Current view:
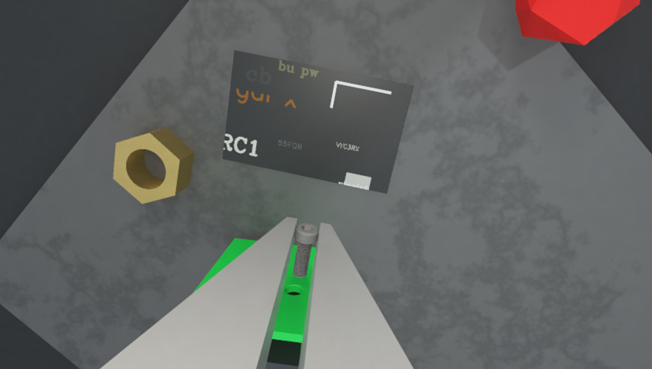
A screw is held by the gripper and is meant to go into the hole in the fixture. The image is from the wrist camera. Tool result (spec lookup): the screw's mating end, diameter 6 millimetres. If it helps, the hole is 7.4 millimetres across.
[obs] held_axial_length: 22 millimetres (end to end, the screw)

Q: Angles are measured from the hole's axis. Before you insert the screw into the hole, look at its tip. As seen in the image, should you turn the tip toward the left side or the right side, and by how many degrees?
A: The right side, 5 degrees
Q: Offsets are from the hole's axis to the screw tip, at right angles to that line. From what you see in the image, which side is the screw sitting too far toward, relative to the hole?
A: The right
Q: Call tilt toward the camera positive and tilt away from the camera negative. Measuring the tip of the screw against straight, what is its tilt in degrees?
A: -5°
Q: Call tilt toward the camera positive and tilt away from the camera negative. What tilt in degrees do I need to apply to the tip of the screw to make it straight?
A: +5°
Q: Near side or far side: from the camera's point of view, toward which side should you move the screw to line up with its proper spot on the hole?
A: Far side
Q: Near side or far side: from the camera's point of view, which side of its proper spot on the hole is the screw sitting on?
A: Near side
